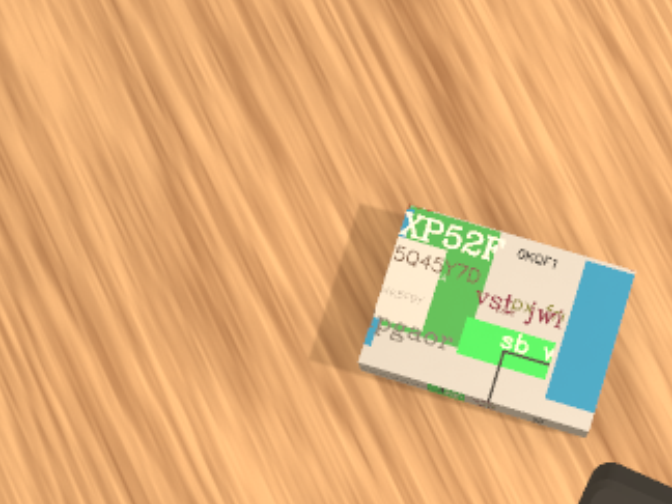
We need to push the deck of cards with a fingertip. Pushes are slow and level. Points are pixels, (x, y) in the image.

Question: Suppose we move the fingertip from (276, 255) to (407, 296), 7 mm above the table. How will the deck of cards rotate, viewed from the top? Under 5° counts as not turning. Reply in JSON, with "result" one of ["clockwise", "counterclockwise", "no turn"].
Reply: {"result": "no turn"}
